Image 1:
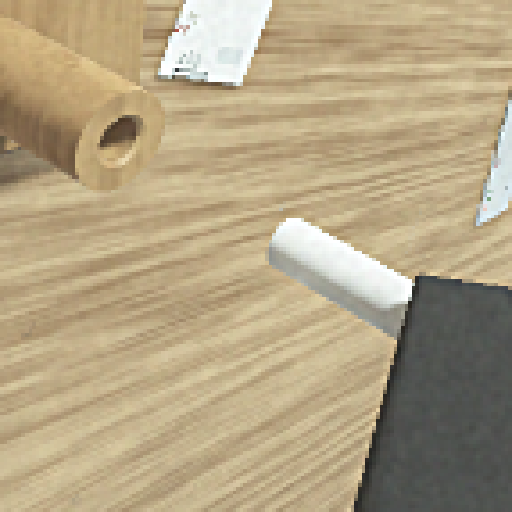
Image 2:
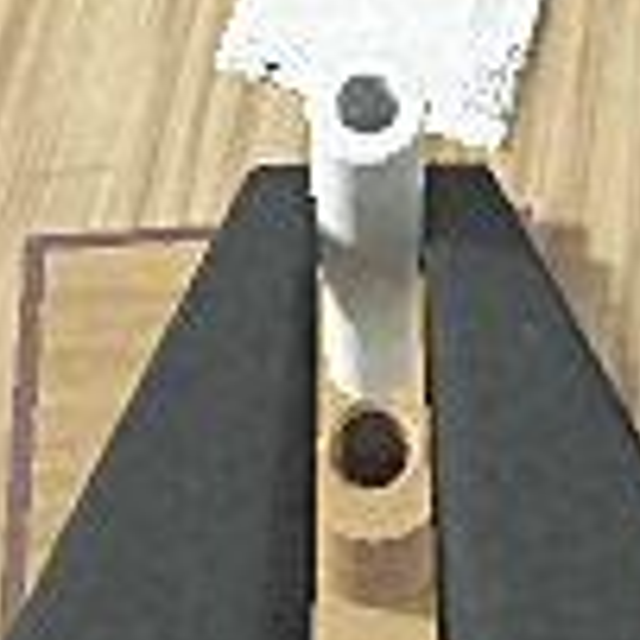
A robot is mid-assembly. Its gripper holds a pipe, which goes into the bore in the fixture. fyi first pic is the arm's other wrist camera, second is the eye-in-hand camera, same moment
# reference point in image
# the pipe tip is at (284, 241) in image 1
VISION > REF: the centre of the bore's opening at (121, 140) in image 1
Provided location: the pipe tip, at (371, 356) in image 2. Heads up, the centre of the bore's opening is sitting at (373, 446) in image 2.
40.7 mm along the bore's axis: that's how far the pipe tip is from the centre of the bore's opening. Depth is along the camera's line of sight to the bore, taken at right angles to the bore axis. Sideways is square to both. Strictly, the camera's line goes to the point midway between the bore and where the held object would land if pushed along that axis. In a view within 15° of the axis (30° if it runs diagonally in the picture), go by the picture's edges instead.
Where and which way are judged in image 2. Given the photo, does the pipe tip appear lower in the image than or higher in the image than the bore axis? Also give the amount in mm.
2 mm lower
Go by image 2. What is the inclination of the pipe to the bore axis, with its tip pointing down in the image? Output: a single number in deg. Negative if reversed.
0
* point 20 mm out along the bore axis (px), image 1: (200, 186)
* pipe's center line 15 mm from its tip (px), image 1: (358, 284)
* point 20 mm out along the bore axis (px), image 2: (372, 397)
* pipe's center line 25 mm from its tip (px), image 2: (370, 268)
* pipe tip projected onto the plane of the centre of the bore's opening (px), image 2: (373, 462)
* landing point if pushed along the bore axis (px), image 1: (114, 143)
